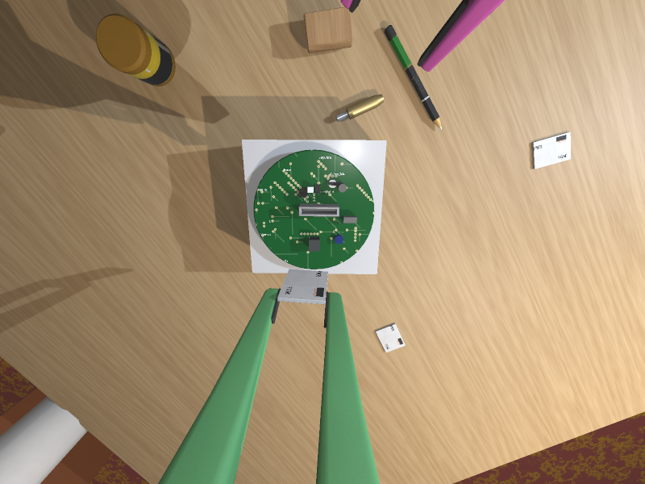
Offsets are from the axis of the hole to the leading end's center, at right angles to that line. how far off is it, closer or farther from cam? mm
farther, 30.7 mm
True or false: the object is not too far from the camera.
False
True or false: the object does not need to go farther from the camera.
True
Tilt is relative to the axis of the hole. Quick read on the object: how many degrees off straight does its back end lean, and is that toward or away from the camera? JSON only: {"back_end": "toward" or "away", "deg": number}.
{"back_end": "away", "deg": 4}
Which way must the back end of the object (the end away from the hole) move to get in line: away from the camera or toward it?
Toward it
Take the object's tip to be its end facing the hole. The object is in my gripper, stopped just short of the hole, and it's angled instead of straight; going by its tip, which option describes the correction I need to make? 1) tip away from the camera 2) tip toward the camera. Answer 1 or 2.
1
